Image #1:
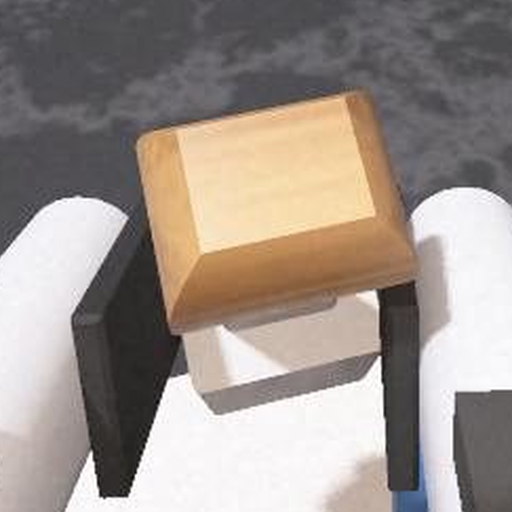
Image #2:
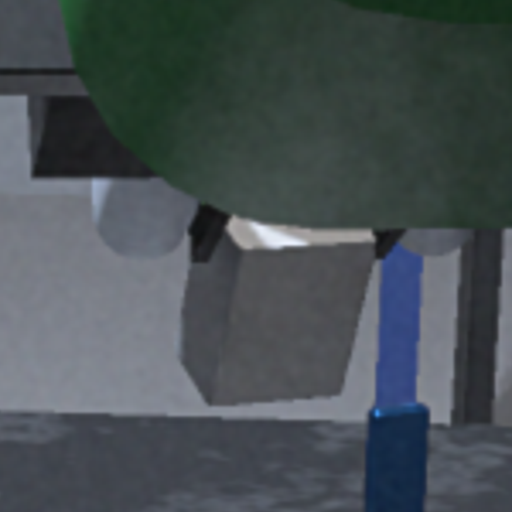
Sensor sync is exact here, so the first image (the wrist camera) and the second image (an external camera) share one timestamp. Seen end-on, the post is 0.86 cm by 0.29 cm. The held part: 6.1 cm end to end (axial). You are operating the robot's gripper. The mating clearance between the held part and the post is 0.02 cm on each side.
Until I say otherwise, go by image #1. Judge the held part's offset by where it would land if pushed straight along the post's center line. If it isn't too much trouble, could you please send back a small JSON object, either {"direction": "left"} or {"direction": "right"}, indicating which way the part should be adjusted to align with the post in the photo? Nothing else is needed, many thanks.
{"direction": "right"}
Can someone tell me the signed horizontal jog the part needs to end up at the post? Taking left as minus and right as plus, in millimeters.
+18.7 mm
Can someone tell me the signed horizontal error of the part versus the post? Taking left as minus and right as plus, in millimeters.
-18.7 mm
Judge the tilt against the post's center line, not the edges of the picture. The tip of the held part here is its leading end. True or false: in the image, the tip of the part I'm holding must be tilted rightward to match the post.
True
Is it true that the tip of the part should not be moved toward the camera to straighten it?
No
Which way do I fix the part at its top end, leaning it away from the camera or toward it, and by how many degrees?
Away from the camera, 21°
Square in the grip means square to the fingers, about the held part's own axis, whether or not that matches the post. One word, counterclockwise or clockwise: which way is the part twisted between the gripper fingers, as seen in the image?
counterclockwise
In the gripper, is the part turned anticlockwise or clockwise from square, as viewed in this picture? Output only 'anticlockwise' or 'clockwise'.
anticlockwise
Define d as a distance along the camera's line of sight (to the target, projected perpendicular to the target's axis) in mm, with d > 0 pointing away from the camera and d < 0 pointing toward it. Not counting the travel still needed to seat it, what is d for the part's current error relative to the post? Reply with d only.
3.0
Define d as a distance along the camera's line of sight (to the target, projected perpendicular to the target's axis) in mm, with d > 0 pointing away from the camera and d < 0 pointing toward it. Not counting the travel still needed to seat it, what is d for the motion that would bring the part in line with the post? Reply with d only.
-3.0
